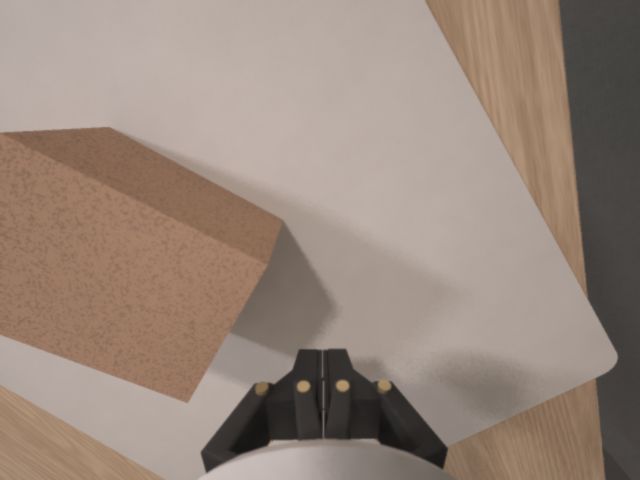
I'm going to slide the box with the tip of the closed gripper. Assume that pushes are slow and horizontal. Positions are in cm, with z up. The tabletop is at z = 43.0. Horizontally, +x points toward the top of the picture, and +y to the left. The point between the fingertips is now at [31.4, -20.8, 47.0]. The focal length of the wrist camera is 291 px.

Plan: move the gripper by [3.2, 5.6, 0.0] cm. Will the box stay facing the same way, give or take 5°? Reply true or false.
true

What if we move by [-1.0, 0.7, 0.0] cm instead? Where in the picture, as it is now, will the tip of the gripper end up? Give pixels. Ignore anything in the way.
[306, 383]

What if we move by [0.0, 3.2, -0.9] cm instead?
[255, 353]
